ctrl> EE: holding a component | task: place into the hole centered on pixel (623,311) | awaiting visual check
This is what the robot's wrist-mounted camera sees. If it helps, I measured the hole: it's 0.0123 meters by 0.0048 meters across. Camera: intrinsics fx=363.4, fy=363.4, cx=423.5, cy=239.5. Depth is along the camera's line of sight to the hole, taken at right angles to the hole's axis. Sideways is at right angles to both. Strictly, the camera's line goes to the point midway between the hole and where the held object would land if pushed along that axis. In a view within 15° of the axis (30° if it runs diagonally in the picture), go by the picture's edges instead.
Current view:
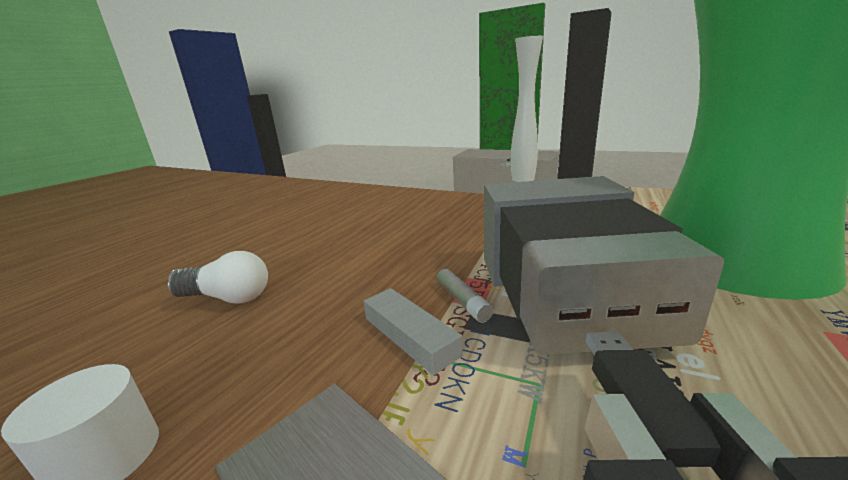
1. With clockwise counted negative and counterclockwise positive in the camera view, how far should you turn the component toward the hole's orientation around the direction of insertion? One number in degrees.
+4°
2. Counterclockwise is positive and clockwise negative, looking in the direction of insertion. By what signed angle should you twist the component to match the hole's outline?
+4°
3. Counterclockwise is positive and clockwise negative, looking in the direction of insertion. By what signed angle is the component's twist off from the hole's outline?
-4°
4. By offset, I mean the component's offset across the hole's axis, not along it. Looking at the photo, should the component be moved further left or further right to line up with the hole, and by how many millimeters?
Further right, 12.0 mm
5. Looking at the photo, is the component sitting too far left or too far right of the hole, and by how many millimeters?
Too far left, 12.0 mm
